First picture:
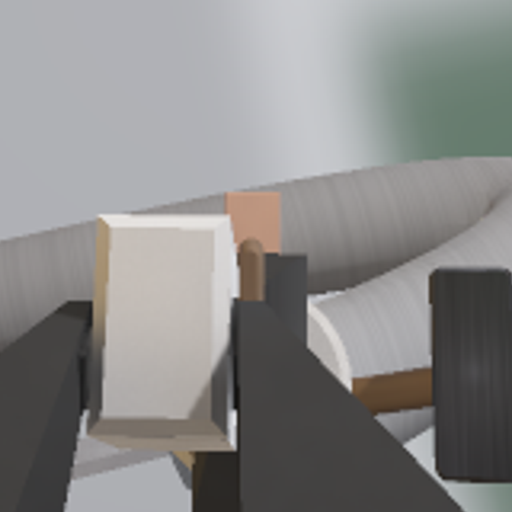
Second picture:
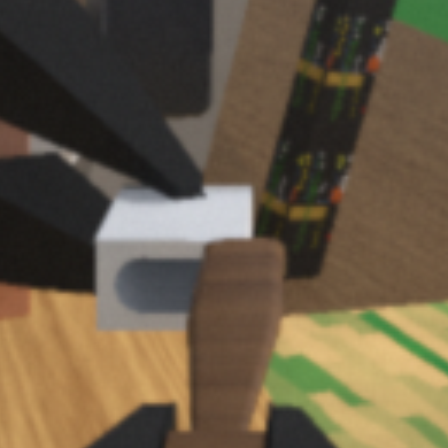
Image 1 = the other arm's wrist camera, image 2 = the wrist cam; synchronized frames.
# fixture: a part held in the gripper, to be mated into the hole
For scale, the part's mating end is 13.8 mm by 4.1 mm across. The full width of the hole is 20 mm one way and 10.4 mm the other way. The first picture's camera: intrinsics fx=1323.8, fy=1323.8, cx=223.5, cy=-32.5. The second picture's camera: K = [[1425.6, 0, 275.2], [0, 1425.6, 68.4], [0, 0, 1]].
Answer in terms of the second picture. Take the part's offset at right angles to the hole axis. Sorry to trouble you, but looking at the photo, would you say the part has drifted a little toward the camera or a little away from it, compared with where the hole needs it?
toward
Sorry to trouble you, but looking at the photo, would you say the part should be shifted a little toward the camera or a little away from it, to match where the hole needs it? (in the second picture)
away
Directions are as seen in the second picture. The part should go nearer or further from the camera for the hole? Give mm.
Further, 13 mm.
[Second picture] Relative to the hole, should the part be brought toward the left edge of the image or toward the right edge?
It should be brought toward the left edge.
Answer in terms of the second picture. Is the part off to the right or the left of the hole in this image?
The right
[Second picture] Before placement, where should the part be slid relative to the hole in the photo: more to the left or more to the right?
It should be slid more to the left.
